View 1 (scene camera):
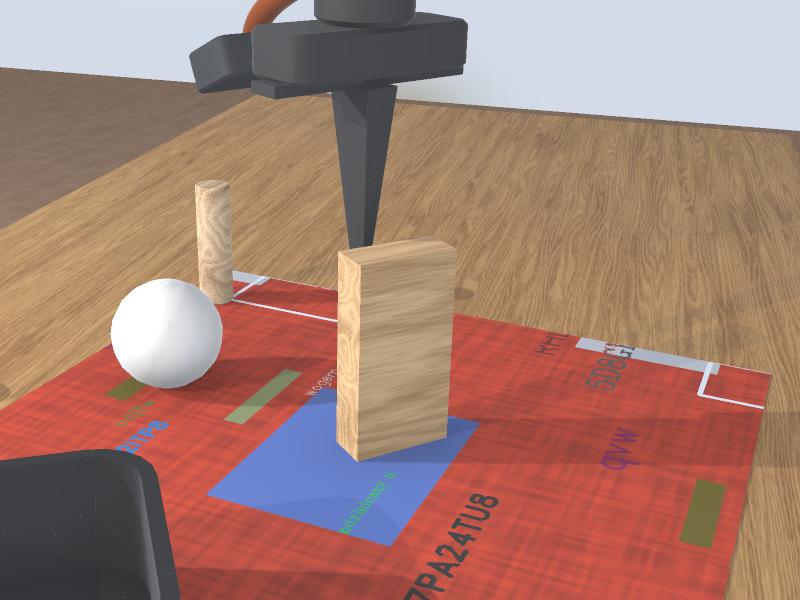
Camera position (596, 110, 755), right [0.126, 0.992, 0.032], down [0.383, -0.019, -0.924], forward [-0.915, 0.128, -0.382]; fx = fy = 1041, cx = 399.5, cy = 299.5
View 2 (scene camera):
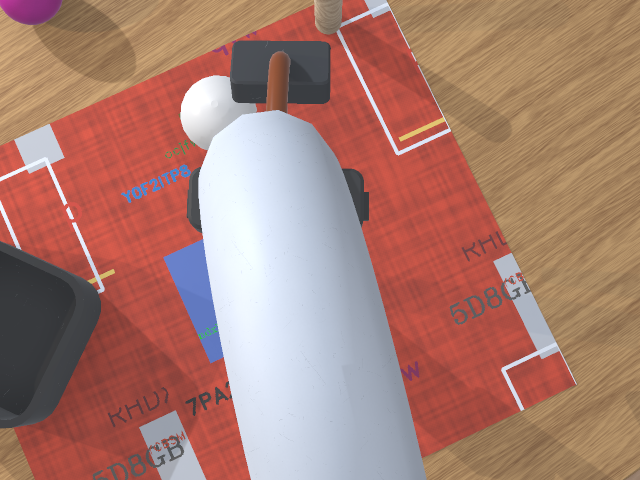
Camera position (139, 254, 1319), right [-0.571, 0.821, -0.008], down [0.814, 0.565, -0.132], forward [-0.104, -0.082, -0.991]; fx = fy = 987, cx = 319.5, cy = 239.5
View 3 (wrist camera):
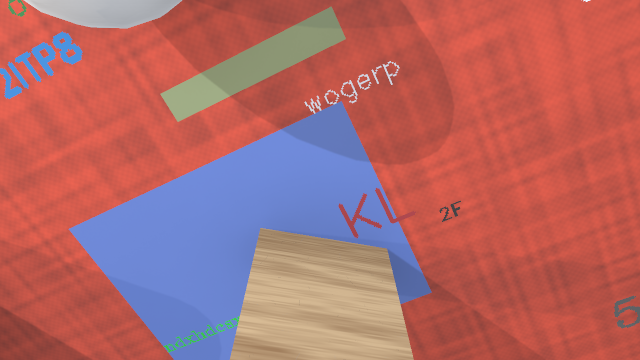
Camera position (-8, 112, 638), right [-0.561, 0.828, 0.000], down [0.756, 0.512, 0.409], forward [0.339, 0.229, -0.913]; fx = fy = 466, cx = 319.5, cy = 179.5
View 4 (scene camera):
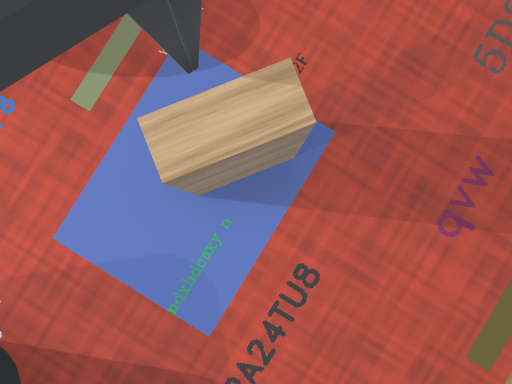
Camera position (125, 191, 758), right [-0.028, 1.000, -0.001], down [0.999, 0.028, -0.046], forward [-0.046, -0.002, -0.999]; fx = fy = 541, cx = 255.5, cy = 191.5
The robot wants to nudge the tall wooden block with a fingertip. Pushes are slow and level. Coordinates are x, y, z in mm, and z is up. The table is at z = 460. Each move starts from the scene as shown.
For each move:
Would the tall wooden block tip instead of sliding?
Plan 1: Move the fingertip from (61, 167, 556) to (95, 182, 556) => Yes.
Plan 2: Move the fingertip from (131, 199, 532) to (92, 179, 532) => Yes.
